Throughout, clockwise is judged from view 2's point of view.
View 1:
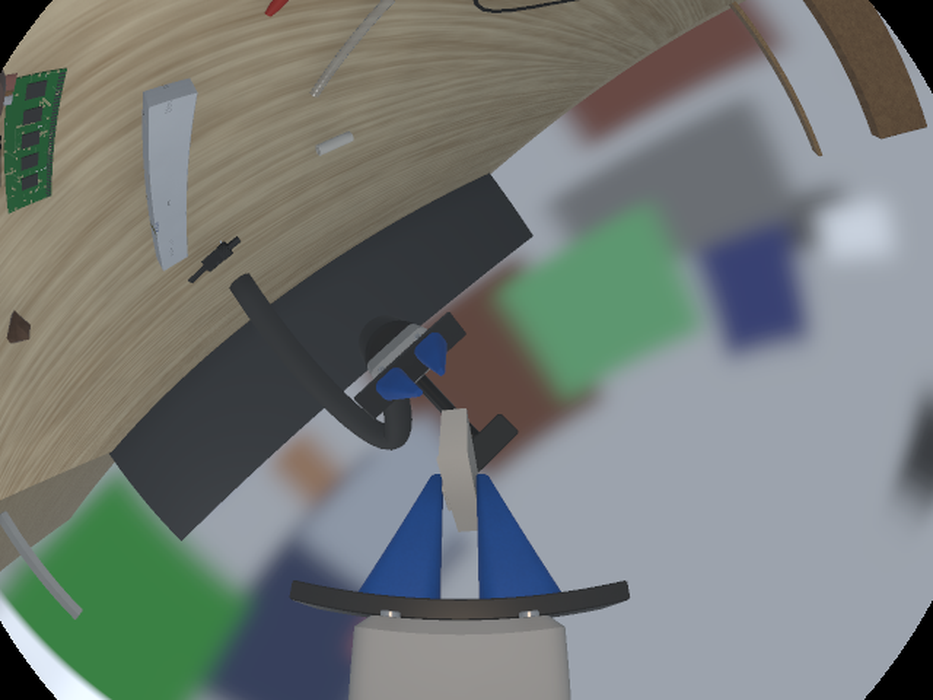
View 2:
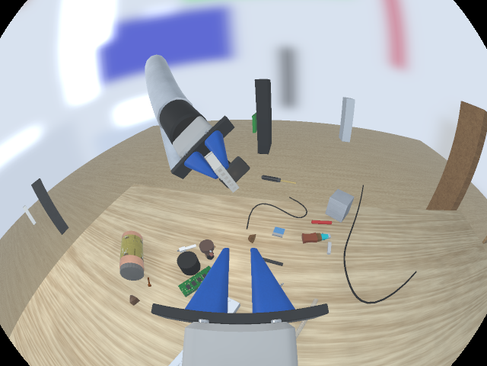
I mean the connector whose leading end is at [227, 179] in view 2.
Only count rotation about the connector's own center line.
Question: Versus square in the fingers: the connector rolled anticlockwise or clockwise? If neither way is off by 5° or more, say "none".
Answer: Clockwise
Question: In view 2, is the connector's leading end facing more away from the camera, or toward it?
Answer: Toward
